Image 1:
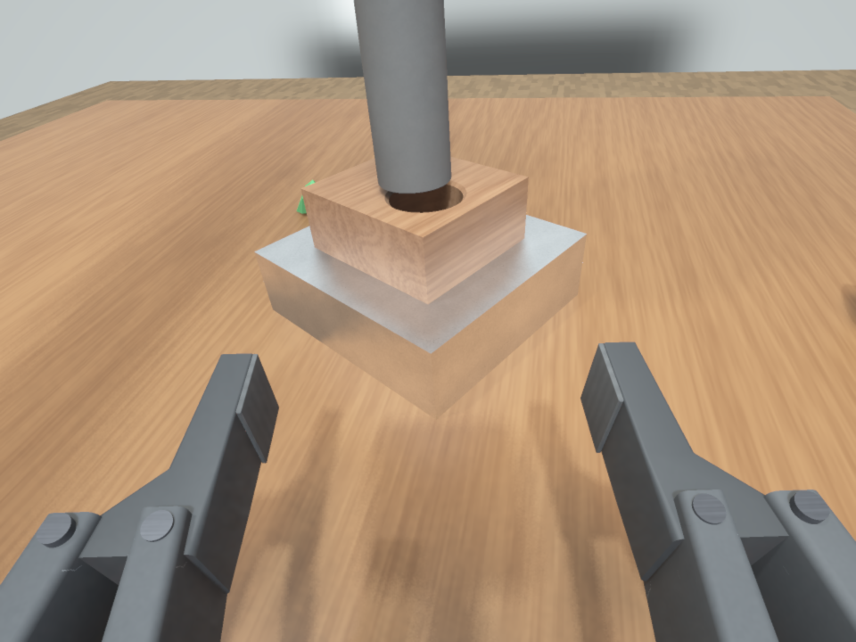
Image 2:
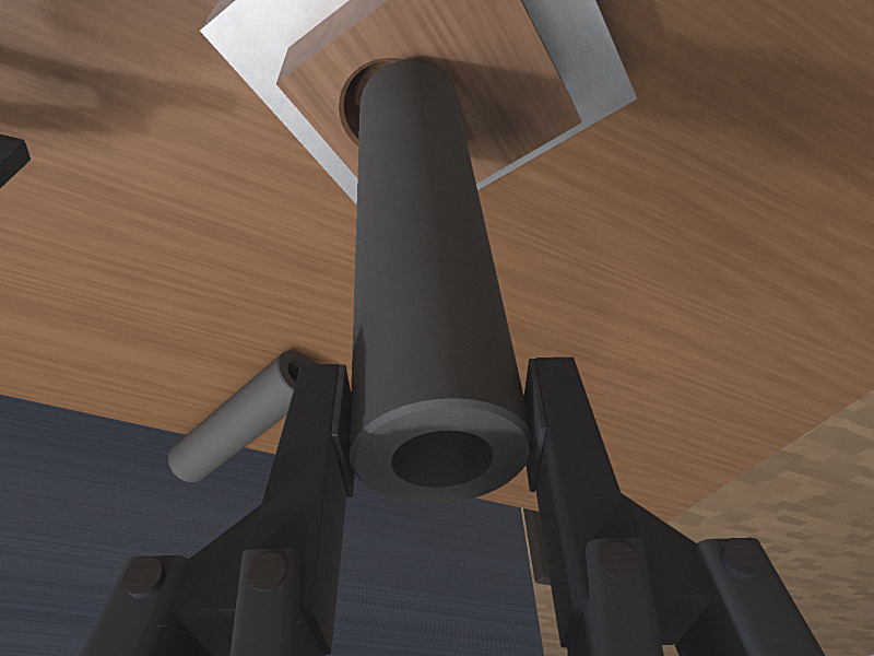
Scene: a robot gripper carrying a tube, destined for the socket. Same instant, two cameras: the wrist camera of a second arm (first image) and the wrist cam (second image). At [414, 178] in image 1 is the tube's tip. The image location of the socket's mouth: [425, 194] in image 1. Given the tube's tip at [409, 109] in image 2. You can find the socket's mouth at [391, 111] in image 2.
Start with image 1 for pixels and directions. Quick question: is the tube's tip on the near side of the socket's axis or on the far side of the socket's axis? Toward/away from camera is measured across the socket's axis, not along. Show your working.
Image 1: tip at [414, 178], socket at [425, 194]
Image 2: tip at [409, 109], socket at [391, 111]
Let g be the gap along the axis, d the offset away from image 1's camera, and s the offset to the right in image 1
s ≈ -4.0 mm
In image 1 it looks 6.6 mm out along the axis: 0.92 g + 0.4 d = 6.6
In image 2 it looks 5.4 mm across the axis (right is positive): 0.99 d - 0.13 s = 5.4
Solving: g = 5.0 mm, d = 4.9 mm
Final answer: Far side
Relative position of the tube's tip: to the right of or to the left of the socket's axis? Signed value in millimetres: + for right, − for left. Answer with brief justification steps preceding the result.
Tip at [414, 178], socket at [425, 194]
Gap along the axis ≈ 5.1 mm
Pushed straight in, it lands at [415, 190]
Its miss has a component of 9.5 px left
Scale that way ≈ 2.4 px/mm
Offset = 9.5 / 2.4 = 4.0 mm
Final answer: -4.0
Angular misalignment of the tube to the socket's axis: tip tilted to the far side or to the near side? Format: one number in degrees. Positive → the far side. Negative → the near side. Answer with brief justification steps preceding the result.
Tip at [414, 178]
50 mm back along its center line: [402, 41]
If it were straight, that would be at [403, 42]
The difference has a component of 0.7 px to the far side
At about 0.48 px/mm, that's 0.7 / 0.48 = 1.5 mm
Its tail end leans asin(1.5 / 50) = 2° that way, so its tip points to the near side
Final answer: -2
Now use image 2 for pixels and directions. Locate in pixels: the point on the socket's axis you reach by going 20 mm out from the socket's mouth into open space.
[391, 142]
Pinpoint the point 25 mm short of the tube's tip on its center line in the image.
[412, 149]
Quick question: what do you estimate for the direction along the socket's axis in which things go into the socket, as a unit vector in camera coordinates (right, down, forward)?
[-0.05, -0.71, 0.70]
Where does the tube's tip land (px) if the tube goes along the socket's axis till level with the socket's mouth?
[408, 102]
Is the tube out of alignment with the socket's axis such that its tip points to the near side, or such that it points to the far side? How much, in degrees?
0°
